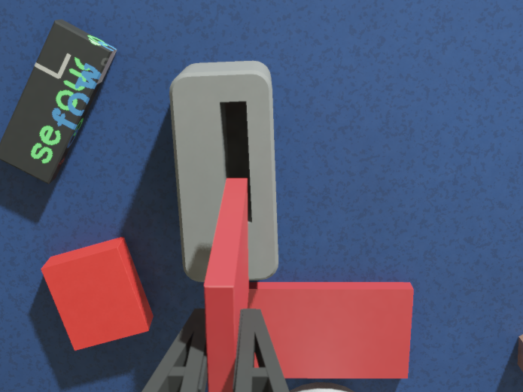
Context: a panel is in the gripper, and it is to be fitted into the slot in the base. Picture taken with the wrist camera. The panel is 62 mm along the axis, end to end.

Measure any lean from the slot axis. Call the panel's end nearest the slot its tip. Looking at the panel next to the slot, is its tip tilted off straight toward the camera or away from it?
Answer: Its tip is tilted off toward the camera.

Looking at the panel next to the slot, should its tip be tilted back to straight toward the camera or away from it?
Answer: Its tip should be tilted back away from the camera.

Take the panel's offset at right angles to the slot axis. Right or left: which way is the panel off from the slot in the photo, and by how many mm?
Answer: Right, 3.0 mm

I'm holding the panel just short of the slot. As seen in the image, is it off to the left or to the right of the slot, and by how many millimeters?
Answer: To the right, 3.0 mm

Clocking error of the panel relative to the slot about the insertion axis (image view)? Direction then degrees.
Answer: CW 2 deg

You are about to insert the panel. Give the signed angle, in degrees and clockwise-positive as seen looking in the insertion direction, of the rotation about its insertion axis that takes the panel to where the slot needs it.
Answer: -2°

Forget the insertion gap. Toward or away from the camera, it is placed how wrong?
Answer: Too far away from the camera
